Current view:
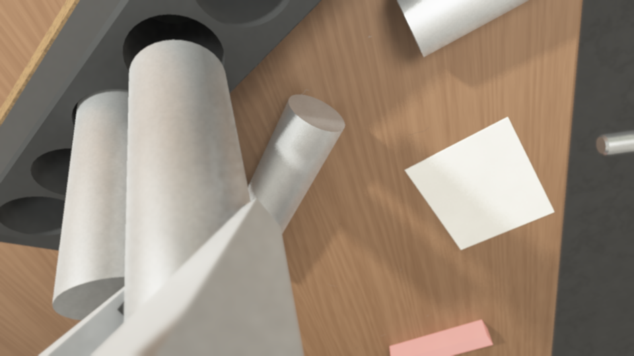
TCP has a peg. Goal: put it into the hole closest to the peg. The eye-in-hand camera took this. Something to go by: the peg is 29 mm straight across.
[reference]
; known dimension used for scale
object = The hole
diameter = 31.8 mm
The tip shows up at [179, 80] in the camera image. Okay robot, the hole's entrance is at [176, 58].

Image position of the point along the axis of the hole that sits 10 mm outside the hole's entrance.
[177, 78]

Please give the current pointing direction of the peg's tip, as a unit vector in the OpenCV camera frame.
[-0.26, -0.79, 0.56]

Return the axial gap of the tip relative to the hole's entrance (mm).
10.4 mm

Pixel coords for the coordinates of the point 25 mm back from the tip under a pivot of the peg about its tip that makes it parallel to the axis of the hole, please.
[184, 137]

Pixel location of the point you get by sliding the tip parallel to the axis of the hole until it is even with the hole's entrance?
[177, 59]
